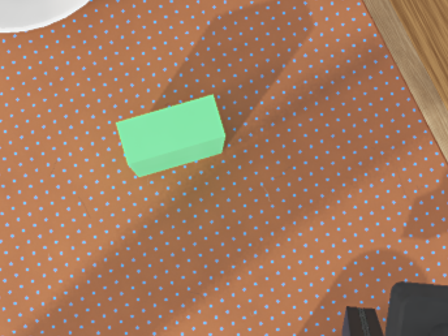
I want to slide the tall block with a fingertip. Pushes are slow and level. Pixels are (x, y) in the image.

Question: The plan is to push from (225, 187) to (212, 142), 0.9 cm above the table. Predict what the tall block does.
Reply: It slides, and turns counterclockwise by about 25° (seen from above).

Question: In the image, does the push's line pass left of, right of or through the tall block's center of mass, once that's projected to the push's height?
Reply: Right of it

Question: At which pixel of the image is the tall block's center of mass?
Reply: (173, 139)
